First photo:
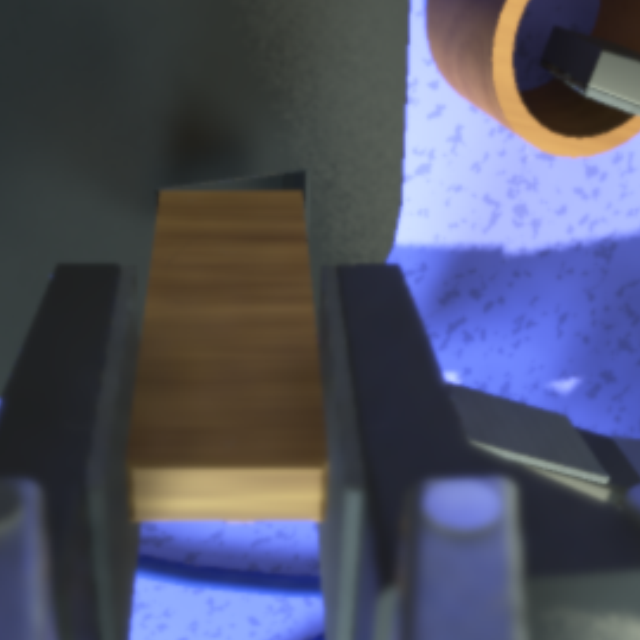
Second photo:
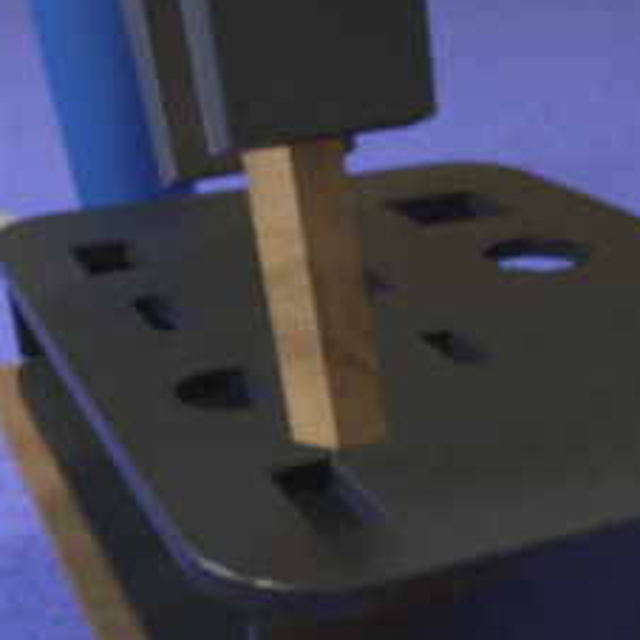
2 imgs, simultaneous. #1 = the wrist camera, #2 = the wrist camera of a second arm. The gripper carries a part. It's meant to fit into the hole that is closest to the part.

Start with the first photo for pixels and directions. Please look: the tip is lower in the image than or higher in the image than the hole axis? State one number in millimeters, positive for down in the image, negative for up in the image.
-3

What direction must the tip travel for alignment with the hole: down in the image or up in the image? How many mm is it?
3 mm down

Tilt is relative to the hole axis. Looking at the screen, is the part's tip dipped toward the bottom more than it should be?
No

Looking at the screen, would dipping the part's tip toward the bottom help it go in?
Yes

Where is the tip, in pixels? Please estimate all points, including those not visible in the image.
(231, 214)

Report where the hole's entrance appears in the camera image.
(235, 215)

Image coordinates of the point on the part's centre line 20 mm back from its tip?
(229, 307)

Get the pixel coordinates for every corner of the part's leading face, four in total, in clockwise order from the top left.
(165, 193), (296, 193), (296, 235), (166, 235)

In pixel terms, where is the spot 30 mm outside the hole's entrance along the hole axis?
(333, 342)

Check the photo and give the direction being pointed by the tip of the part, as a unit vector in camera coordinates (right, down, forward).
[0.00, -0.36, 0.93]

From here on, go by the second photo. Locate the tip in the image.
(339, 442)

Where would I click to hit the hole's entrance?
(326, 493)

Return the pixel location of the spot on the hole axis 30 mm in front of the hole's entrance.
(318, 234)

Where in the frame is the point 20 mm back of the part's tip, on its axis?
(310, 267)

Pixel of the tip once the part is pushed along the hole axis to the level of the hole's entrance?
(340, 481)

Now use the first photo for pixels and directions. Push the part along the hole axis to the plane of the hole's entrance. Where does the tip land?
(217, 196)

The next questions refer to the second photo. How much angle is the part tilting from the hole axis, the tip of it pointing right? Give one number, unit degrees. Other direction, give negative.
8

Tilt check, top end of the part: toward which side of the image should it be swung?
Right

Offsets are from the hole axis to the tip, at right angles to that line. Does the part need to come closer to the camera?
Yes.

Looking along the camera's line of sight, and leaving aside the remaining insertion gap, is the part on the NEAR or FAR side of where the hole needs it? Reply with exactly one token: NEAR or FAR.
FAR
